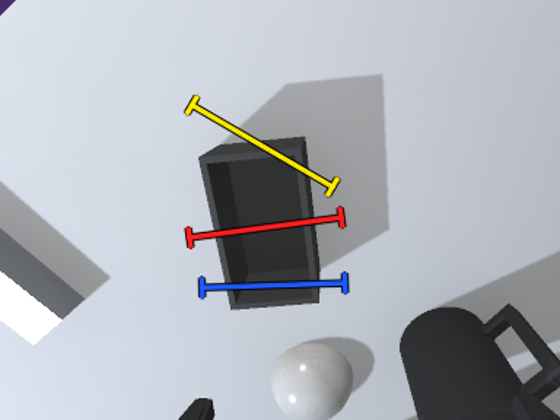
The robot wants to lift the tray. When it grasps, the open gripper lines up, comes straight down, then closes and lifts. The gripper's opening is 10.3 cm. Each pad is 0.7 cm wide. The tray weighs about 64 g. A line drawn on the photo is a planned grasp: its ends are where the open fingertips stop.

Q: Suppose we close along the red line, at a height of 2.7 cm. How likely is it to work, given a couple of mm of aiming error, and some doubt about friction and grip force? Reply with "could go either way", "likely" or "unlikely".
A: likely
